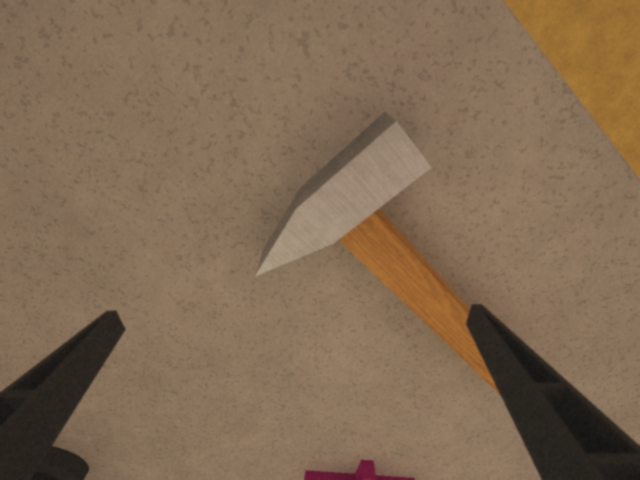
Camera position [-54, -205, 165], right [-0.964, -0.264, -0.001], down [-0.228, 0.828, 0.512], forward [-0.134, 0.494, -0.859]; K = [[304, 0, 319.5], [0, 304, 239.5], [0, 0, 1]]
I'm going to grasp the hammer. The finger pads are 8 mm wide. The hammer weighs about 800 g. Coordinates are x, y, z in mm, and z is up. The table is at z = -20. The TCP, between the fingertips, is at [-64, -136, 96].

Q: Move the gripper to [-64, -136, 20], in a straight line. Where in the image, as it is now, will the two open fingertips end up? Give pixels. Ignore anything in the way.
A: [202, 213] and [407, 209]

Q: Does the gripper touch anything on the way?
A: No

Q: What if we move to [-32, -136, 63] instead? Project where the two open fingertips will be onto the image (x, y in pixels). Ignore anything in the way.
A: [84, 241] and [359, 236]

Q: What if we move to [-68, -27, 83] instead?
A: [155, 448] and [360, 445]

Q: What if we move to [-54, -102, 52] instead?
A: [155, 298] and [376, 294]

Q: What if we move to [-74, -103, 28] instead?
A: [212, 275] and [404, 272]
